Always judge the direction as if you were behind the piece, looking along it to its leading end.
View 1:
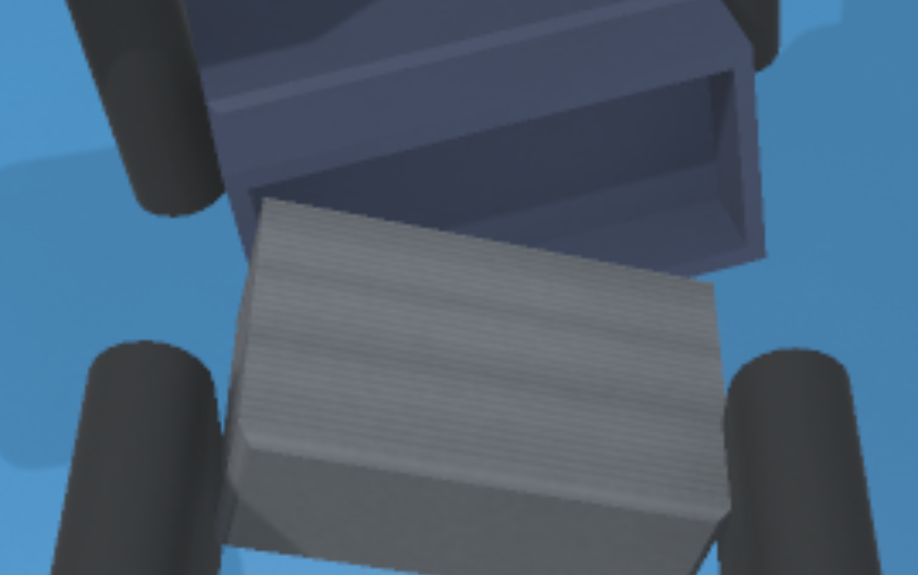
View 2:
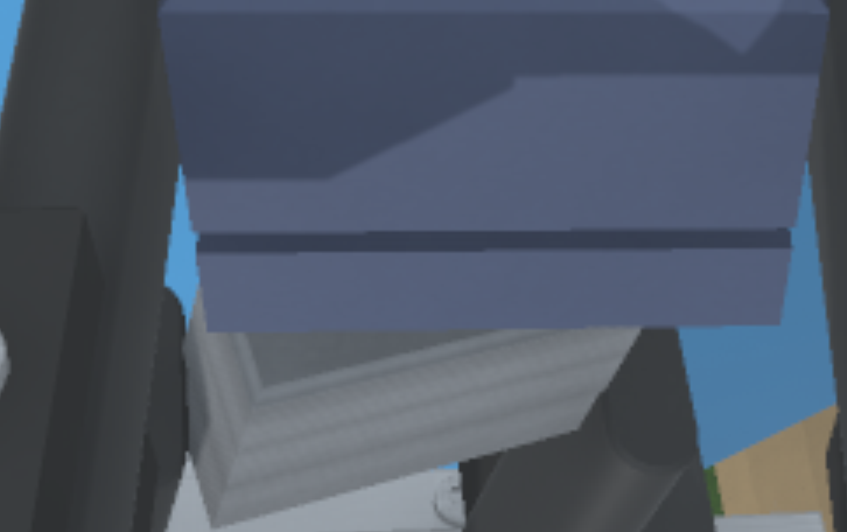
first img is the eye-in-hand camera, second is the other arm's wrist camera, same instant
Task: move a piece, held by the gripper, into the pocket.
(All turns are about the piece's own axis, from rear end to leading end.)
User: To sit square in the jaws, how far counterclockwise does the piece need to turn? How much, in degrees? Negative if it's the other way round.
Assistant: 14
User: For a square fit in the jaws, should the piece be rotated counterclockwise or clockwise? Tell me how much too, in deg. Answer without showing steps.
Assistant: Counterclockwise, 14°
